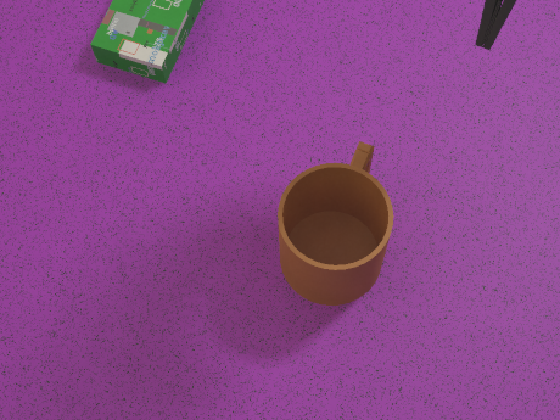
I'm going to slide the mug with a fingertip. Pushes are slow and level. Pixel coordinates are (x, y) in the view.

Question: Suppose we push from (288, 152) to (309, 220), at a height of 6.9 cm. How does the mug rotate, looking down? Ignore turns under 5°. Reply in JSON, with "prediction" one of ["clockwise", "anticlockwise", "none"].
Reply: {"prediction": "anticlockwise"}

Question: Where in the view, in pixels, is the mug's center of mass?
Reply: (335, 233)

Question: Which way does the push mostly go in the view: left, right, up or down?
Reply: down
